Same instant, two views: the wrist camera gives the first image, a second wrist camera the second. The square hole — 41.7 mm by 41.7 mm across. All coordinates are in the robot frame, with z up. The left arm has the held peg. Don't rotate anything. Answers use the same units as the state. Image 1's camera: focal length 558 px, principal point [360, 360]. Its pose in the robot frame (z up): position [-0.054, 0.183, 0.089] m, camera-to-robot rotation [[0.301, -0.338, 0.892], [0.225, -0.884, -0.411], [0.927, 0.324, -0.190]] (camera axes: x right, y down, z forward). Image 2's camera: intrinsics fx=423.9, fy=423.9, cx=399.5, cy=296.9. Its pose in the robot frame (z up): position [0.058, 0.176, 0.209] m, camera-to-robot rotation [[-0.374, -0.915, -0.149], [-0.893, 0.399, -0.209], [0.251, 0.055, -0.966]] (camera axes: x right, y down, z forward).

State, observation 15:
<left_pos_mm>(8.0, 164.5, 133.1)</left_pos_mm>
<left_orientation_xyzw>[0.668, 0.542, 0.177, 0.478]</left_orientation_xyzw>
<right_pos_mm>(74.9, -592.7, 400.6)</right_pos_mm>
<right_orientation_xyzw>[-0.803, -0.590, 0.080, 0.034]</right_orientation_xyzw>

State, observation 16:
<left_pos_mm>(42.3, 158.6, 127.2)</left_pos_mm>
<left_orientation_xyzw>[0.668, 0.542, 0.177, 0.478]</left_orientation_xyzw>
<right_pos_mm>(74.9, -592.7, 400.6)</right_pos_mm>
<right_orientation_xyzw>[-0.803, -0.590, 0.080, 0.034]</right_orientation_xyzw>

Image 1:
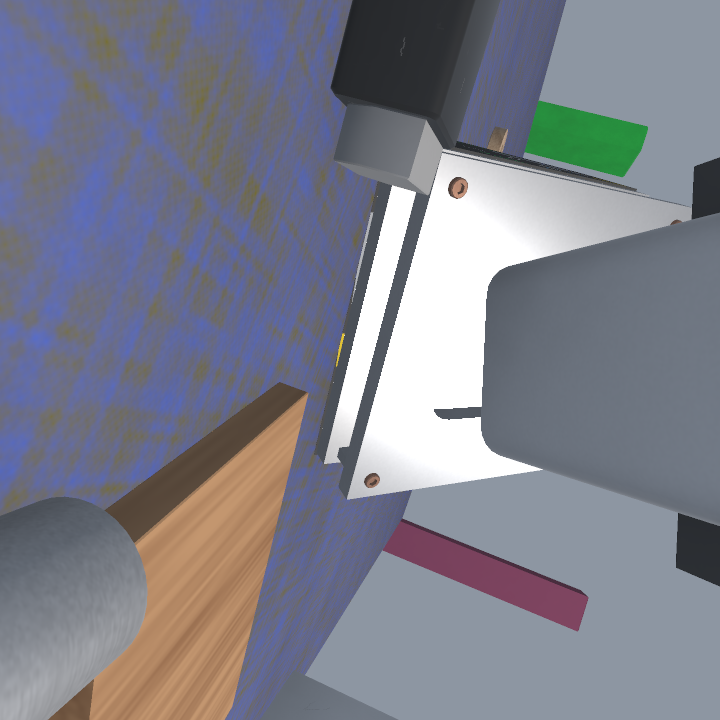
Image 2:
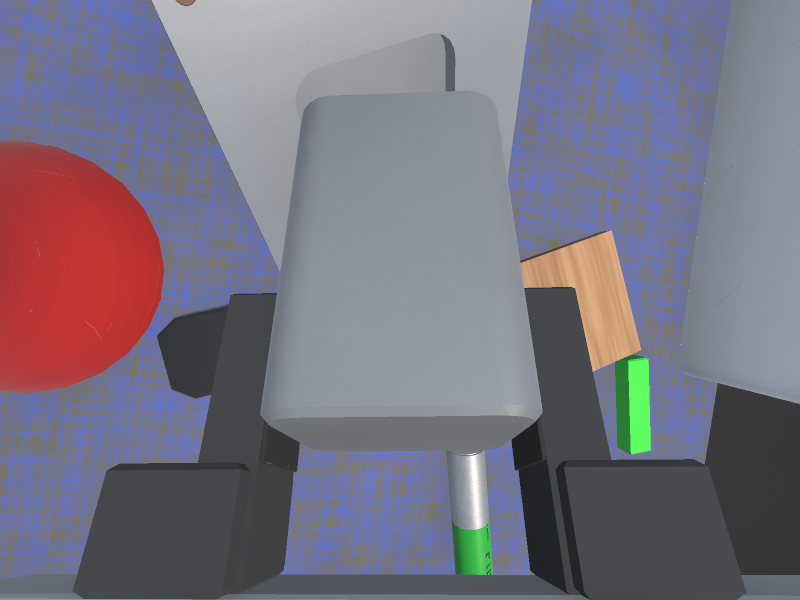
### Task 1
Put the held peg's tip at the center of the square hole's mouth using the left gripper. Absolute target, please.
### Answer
(52.1, 156.3, 117.4)
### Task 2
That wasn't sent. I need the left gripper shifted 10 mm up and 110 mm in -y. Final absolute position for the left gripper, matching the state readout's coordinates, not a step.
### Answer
(42.3, 48.6, 137.2)
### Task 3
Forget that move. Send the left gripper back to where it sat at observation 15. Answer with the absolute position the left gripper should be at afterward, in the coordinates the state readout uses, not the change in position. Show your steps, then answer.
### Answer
Now at (42.3, 158.6, 127.2)
Move by (-34.3, 5.9, 5.9)
x: 42.3 - 34.3 = 8.0
y: 158.6 + 5.9 = 164.5
z: 127.2 + 5.9 = 133.1
Answer: (8.0, 164.5, 133.1)
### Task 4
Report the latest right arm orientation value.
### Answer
[-0.803, -0.590, 0.080, 0.034]
